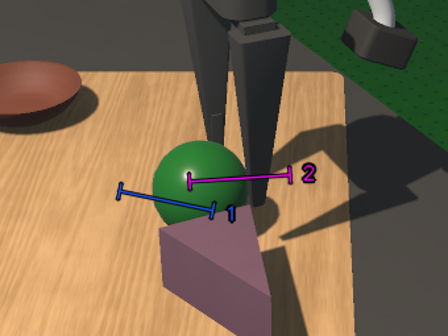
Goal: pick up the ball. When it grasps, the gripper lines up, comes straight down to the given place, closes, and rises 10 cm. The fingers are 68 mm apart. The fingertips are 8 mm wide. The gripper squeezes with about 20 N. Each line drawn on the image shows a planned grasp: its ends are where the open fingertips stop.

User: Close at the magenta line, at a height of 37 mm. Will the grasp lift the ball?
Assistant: No.
